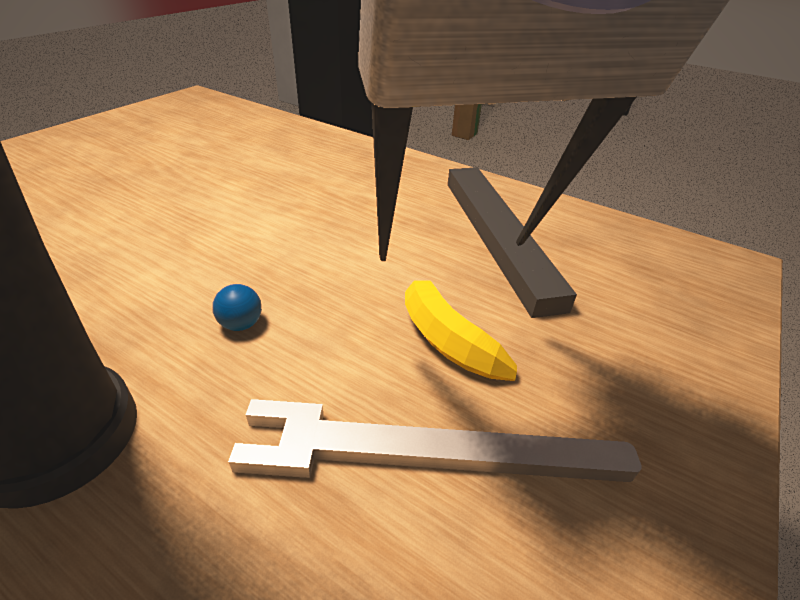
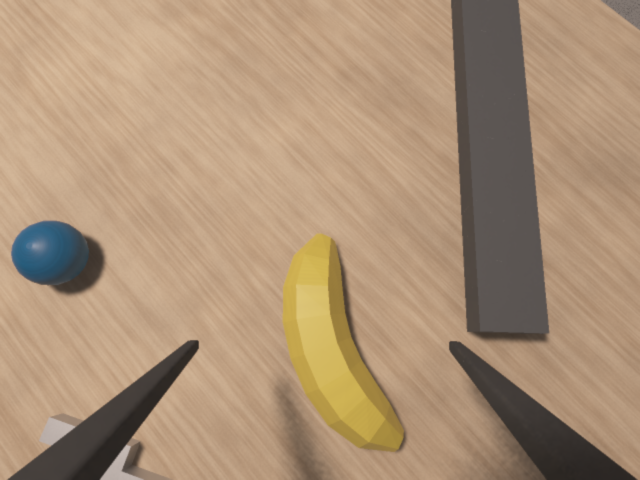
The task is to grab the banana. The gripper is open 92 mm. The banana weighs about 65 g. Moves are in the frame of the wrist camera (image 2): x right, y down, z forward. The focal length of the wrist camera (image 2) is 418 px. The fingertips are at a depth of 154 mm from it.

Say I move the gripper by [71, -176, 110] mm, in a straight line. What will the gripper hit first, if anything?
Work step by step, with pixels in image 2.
Path of the gripper's tip: [323, 345] to [434, 23]
Height above the table: 82 mm to 15 mm
After 201 mm, a finger hits the bar at [505, 41].
Answer: The bar

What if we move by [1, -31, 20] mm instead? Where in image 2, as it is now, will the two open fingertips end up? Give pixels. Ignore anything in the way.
[214, 257] and [435, 257]

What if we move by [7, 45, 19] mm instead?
[229, 440] and [451, 441]

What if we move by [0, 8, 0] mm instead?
[198, 366] and [449, 368]

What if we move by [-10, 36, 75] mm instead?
[220, 375] and [388, 376]

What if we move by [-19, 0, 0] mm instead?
[146, 344] and [395, 345]

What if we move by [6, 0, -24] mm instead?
[195, 364] and [492, 365]

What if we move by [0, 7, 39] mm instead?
[224, 339] and [423, 340]

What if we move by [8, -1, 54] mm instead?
[246, 316] and [432, 317]
